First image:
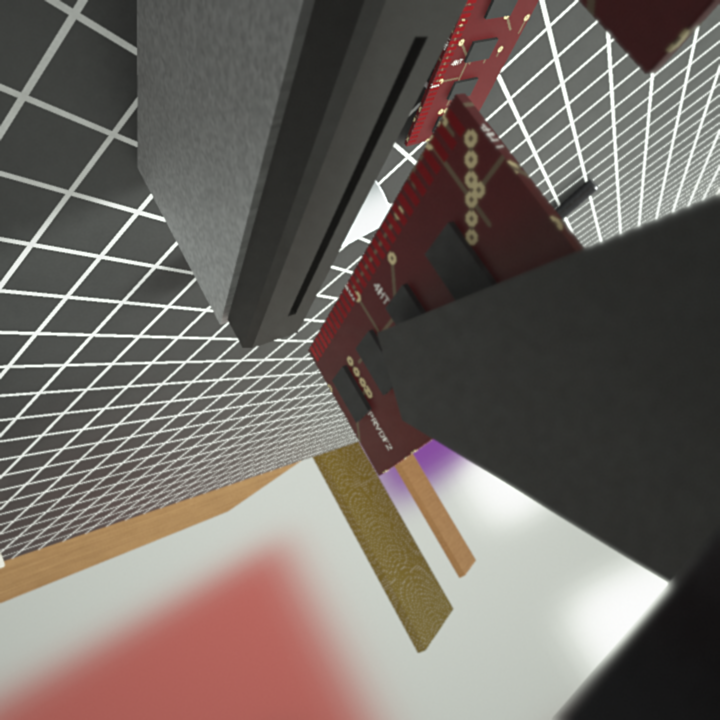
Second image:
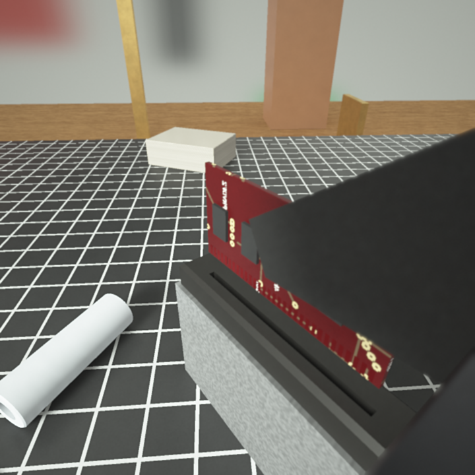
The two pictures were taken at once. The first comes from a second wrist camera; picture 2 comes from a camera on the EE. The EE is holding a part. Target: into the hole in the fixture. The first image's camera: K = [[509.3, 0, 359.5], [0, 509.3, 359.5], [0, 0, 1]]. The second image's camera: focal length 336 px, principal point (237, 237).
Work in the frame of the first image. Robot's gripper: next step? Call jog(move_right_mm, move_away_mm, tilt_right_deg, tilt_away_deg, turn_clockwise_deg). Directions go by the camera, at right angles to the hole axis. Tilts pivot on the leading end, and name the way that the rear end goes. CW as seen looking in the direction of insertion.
jog(0.2, -0.2, 0, 0, 0)
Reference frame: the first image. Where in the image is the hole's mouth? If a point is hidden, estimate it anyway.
(337, 217)
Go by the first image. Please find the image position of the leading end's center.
(362, 259)
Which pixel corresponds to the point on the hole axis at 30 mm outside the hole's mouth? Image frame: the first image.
(428, 361)
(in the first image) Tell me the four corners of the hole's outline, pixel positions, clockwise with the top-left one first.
(412, 41), (425, 41), (296, 312), (287, 315)
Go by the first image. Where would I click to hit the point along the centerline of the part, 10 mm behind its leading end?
(392, 306)
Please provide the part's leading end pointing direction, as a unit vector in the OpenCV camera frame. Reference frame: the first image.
[-0.49, -0.83, 0.25]
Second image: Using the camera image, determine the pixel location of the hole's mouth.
(274, 327)
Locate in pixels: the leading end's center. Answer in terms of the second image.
(275, 303)
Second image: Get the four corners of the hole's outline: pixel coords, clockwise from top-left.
(209, 274), (215, 272), (374, 409), (368, 414)
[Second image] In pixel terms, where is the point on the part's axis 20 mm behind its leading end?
(281, 242)
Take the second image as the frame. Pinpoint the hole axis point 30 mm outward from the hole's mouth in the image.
(282, 239)
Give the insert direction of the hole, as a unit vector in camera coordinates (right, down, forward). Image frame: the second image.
[0.00, 0.85, 0.53]
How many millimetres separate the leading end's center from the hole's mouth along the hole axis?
9 mm
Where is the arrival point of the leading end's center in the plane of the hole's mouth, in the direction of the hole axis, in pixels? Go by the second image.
(273, 327)
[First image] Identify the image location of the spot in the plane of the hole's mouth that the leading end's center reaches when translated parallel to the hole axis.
(336, 218)
